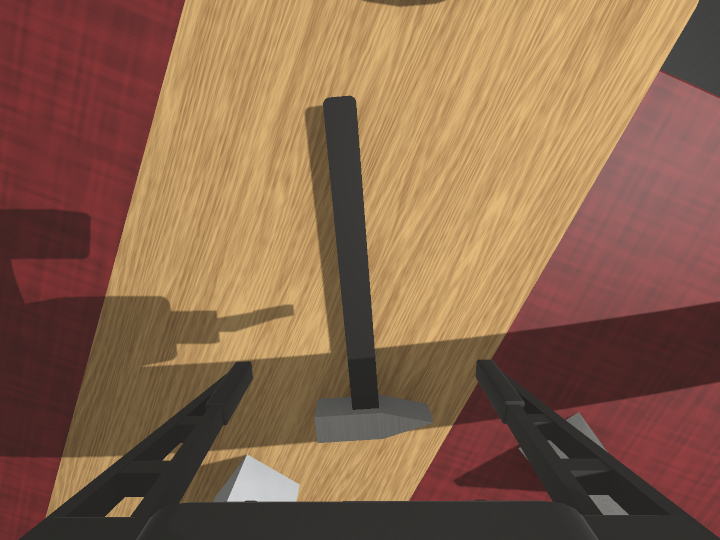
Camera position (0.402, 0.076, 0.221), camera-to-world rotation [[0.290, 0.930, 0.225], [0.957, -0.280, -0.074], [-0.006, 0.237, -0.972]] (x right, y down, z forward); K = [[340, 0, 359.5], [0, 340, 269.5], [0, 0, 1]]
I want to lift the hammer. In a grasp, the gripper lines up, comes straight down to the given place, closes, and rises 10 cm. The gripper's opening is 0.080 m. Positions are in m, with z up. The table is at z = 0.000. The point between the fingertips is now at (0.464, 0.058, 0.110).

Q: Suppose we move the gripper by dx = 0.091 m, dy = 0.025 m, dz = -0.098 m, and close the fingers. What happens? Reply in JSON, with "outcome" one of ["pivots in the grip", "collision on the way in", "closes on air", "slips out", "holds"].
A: {"outcome": "collision on the way in"}
